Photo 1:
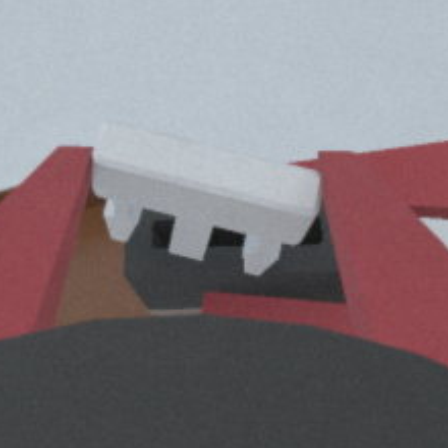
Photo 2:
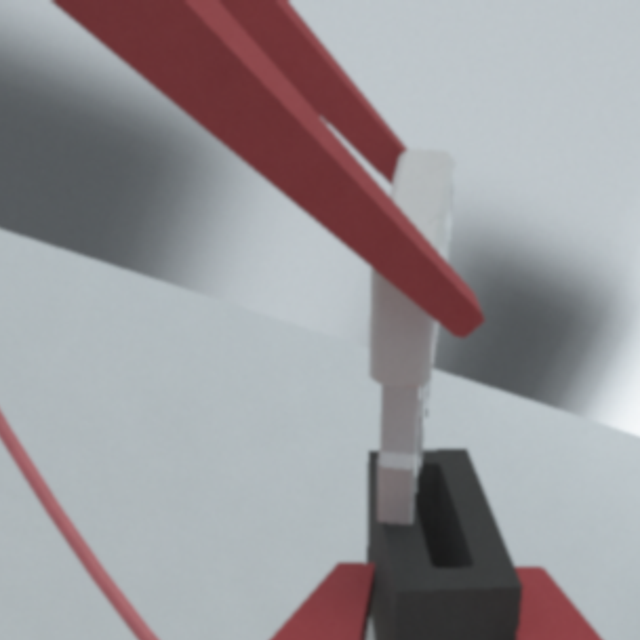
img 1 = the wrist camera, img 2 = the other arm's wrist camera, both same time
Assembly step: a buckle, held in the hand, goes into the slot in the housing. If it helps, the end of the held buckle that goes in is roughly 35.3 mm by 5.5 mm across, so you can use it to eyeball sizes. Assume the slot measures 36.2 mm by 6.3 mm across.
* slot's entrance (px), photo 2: (436, 510)
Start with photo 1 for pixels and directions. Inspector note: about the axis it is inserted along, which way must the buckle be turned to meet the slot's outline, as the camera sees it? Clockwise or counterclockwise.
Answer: counterclockwise
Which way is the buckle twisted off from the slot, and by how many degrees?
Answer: Clockwise, 12°
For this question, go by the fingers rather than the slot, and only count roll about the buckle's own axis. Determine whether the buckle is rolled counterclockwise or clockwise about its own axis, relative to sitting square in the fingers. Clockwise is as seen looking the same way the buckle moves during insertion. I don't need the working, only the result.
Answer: clockwise
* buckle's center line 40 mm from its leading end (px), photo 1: (206, 176)
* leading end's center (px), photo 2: (404, 460)
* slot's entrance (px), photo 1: (235, 232)
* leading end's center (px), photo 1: (188, 244)
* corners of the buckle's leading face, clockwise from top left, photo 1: (117, 214), (265, 251), (260, 276), (110, 238)
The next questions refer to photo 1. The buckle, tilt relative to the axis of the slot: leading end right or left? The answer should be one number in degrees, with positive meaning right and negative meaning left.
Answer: -12
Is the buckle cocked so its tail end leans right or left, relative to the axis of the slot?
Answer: right
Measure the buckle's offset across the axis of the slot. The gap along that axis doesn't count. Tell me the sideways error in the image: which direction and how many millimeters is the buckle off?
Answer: Left, 10 mm
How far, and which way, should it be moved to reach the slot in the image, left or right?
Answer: 10 mm right
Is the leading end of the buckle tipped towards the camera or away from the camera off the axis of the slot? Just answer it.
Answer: away
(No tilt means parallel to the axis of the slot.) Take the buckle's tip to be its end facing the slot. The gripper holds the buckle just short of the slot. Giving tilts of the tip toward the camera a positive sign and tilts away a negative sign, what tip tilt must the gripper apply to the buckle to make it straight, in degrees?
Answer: +6°
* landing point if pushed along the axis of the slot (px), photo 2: (404, 485)
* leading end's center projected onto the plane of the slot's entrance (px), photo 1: (191, 251)
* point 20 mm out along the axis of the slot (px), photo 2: (441, 393)
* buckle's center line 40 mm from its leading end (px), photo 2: (415, 235)
